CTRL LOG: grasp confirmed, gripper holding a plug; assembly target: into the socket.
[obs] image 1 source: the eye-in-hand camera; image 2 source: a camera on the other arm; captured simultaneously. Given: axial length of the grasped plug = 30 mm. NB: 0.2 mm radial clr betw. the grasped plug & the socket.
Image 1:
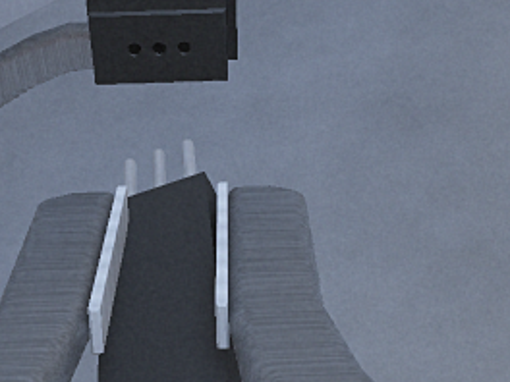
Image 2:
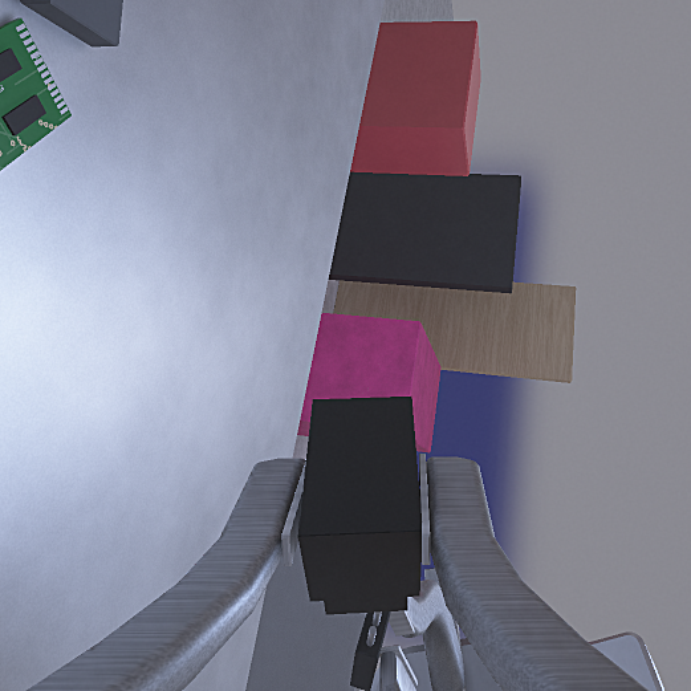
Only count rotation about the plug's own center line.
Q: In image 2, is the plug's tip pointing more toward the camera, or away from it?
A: toward
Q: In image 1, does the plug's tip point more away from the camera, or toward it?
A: away
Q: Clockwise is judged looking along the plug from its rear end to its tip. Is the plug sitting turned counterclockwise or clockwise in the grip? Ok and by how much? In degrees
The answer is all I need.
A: 17° counterclockwise
